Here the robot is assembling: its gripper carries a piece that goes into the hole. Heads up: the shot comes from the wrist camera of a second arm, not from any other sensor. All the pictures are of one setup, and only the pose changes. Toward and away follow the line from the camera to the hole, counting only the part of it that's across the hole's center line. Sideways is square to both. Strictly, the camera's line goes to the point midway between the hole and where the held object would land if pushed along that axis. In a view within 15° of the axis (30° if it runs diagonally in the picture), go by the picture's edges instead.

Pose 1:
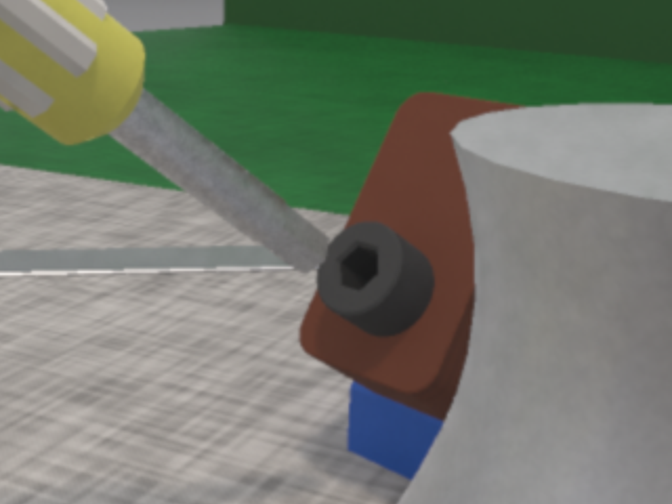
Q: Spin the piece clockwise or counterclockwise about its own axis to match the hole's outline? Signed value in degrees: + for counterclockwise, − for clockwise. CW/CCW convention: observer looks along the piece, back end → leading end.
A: 9

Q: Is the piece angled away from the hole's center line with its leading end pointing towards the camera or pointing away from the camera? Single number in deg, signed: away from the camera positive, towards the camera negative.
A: -5
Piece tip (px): (311, 253)
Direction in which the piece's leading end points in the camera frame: [0.66, 0.52, 0.55]

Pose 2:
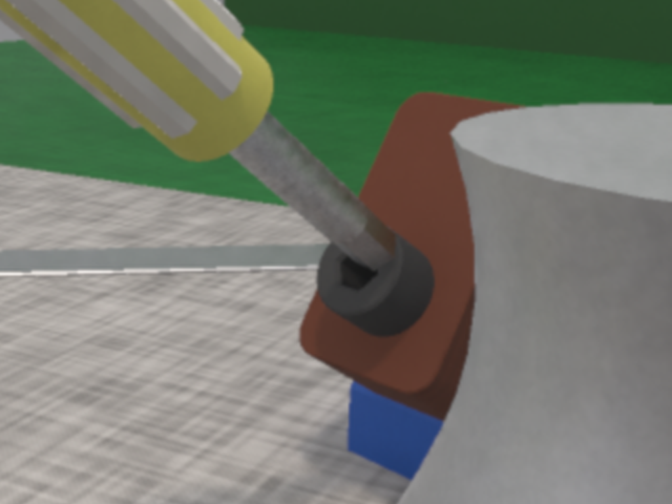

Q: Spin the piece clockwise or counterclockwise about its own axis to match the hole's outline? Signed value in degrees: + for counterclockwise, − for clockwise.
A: 7

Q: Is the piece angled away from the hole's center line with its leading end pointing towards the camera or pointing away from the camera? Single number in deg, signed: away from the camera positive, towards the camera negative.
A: 4
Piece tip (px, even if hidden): (377, 249)
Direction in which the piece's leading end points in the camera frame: [0.56, 0.48, 0.68]

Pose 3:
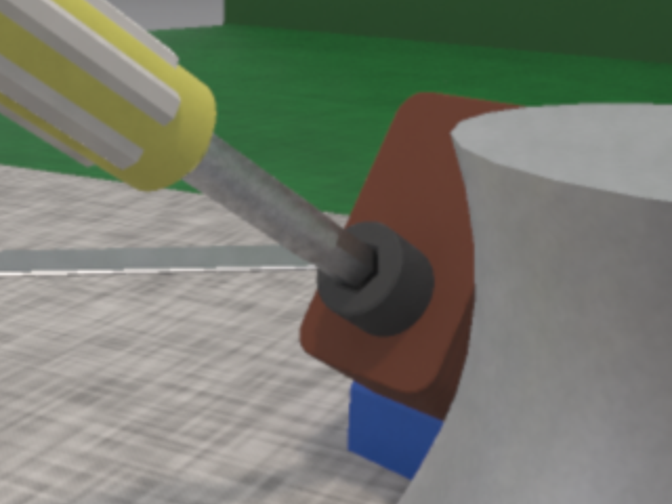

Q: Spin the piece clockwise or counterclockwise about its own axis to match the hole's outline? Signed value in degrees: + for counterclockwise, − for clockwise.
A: 0

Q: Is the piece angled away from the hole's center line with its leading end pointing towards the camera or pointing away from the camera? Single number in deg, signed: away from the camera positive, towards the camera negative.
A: 0
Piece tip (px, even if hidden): (356, 266)
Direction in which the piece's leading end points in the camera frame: [0.64, 0.45, 0.63]

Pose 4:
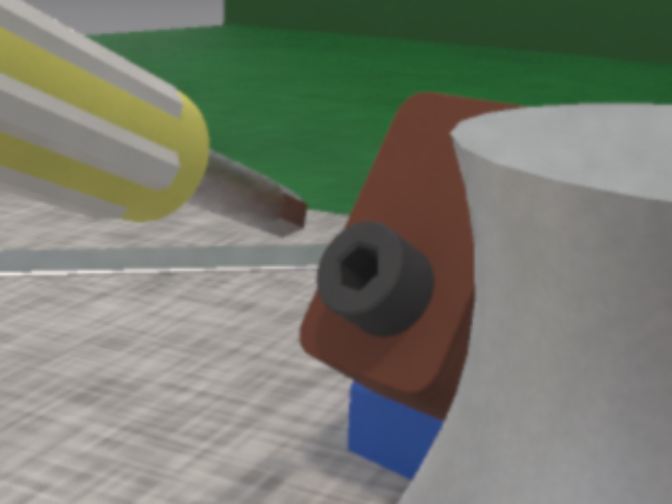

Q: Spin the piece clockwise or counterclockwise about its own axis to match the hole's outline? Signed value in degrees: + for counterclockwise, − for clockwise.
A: 19

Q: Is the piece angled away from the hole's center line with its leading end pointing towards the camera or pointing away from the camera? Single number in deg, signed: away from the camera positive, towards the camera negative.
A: 22
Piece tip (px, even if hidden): (287, 214)
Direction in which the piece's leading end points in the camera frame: [0.44, 0.22, 0.87]

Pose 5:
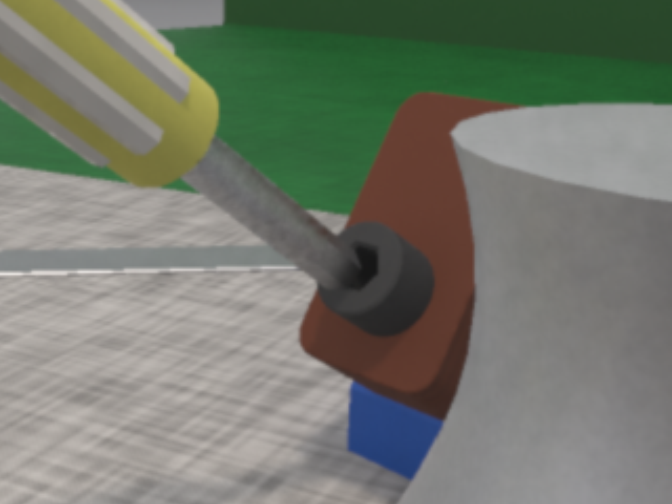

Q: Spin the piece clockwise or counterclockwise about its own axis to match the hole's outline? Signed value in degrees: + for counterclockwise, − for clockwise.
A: -19

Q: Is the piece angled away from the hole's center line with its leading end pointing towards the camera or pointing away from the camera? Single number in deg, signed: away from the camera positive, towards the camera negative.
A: 2
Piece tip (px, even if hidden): (342, 271)
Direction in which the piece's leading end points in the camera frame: [0.59, 0.48, 0.65]

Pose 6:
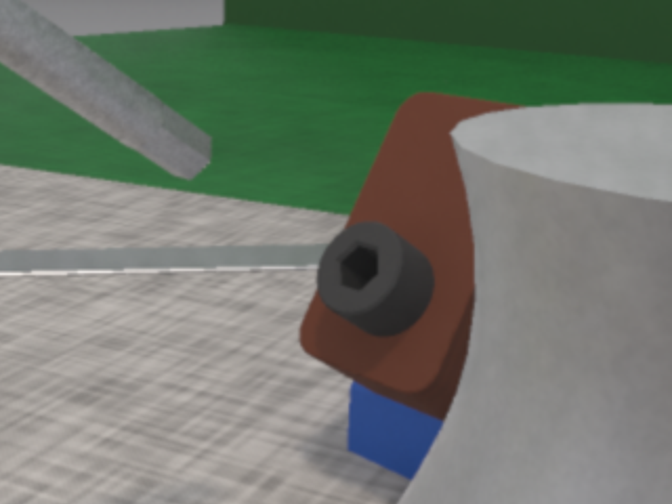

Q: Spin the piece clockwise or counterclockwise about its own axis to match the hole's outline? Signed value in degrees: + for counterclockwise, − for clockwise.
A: 0

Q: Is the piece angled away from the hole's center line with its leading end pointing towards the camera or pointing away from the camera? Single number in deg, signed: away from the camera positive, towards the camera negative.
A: 0
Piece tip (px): (194, 158)
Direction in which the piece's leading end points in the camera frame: [0.64, 0.45, 0.63]

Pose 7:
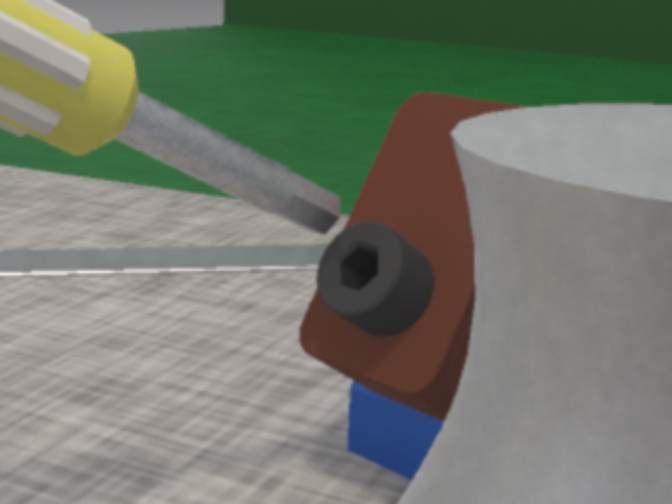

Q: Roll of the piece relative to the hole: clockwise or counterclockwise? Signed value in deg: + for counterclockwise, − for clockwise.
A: 0

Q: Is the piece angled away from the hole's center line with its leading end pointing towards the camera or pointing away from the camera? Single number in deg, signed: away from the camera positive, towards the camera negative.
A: -7
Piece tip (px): (326, 215)
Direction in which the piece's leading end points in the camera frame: [0.76, 0.39, 0.53]
